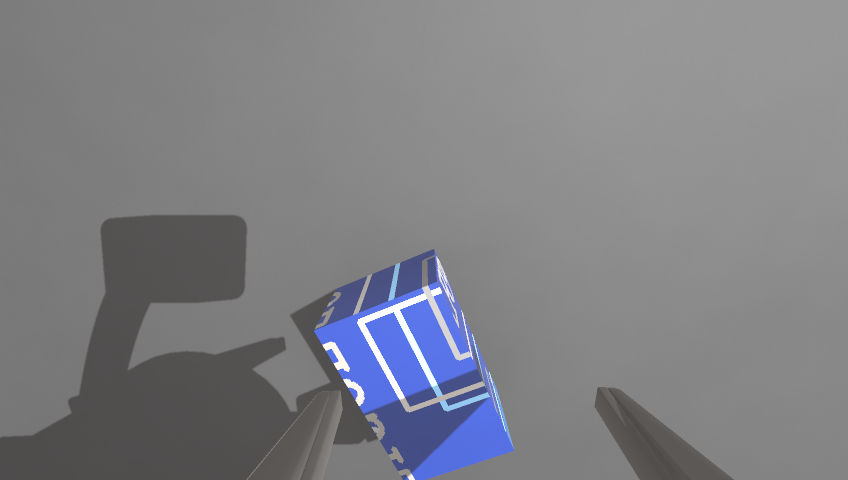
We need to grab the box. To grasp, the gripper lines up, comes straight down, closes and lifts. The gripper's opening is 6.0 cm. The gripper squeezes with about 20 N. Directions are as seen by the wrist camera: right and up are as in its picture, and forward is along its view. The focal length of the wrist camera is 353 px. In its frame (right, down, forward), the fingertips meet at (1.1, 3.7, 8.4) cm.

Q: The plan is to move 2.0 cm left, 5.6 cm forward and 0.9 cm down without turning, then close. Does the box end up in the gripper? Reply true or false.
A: false
